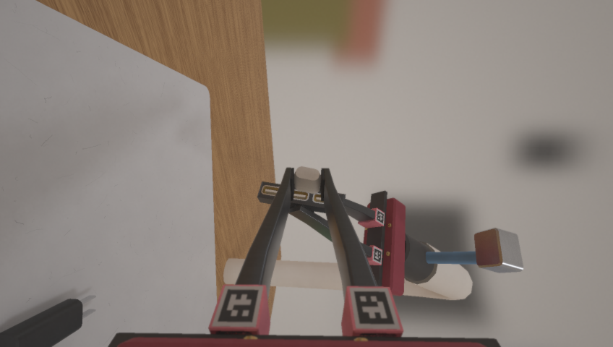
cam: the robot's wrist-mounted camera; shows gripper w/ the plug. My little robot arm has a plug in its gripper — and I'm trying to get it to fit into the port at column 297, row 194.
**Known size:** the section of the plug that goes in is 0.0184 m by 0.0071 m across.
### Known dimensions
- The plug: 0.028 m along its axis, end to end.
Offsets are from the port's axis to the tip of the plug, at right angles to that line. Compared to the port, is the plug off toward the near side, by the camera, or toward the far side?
Toward the near side, 6.2 mm.

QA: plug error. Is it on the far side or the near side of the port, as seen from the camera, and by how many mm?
Near side, 6.2 mm

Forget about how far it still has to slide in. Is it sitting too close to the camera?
Yes

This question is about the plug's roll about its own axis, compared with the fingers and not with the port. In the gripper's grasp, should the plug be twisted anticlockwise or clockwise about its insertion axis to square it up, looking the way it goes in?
Anticlockwise

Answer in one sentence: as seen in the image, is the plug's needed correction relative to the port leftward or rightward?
Its needed correction is leftward.
